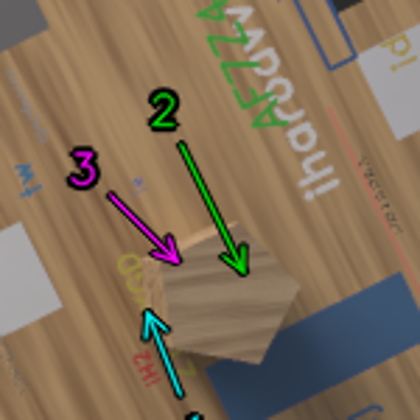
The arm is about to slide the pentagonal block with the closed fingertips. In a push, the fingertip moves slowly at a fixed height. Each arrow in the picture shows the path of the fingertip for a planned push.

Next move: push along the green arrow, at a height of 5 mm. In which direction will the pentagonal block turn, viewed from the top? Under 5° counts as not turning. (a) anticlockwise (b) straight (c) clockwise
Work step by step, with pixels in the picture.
The push goes from (181, 144) to (243, 271).
In the picture, it goes mostly down.
The center of mass is at (213, 294). Projected to the push's height, it's at (203, 293).
The push's line passes right of the center of mass.
Pushing down, right of the center of mass, turns it clockwise.
Answer: c
